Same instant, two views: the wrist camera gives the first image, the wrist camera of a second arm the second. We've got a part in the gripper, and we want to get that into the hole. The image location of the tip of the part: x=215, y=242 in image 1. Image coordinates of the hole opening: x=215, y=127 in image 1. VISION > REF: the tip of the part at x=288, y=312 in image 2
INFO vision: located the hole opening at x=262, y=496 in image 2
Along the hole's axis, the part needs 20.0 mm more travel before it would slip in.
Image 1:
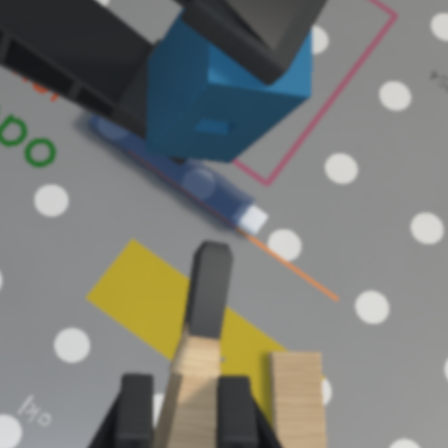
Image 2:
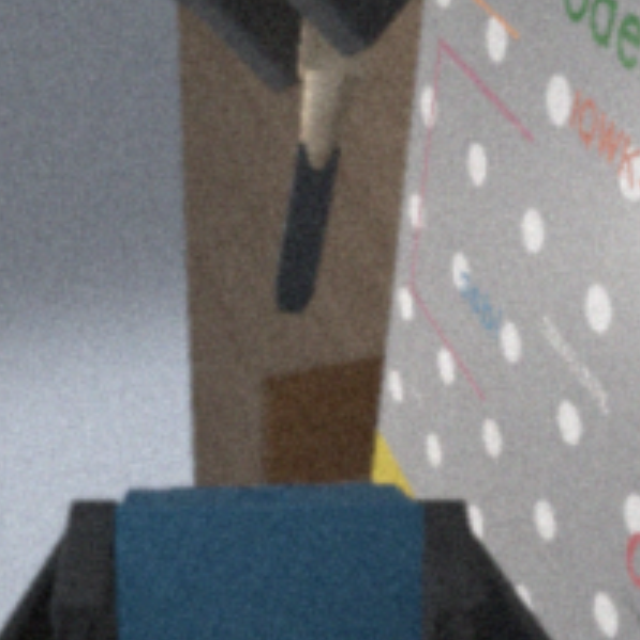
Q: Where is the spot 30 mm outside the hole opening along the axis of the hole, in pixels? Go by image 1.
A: x=212, y=293
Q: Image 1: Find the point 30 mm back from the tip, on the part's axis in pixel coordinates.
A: x=189, y=404
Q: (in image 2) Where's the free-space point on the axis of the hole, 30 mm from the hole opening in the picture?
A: x=258, y=217
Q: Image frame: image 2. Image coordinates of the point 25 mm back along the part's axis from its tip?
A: x=332, y=72
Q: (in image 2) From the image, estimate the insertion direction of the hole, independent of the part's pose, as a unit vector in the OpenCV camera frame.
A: [0.03, 0.99, 0.15]
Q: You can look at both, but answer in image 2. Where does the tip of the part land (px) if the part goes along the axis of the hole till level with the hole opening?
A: x=290, y=494
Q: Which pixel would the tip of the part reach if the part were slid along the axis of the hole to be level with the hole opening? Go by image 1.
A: x=217, y=135
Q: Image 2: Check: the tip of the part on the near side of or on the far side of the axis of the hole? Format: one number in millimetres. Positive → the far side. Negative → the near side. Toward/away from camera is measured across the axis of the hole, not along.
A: 1.9
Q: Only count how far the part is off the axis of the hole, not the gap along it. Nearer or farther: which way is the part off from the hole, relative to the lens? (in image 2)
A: Farther
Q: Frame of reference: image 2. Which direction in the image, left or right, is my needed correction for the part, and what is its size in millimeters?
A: Left, 3.1 mm
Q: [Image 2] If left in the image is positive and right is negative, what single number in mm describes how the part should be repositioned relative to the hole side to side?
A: +3.1 mm
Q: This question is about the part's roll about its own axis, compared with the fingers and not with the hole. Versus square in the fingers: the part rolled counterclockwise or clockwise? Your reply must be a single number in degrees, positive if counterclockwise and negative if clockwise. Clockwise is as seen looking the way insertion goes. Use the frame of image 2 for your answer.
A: -20.0
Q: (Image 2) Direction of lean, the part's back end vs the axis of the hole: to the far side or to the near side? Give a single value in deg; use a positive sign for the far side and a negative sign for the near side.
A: -3.9
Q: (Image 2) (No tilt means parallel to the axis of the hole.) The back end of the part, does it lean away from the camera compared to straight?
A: No
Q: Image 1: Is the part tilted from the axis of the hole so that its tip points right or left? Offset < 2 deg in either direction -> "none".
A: right
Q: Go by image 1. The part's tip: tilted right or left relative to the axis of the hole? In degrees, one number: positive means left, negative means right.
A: -8.1
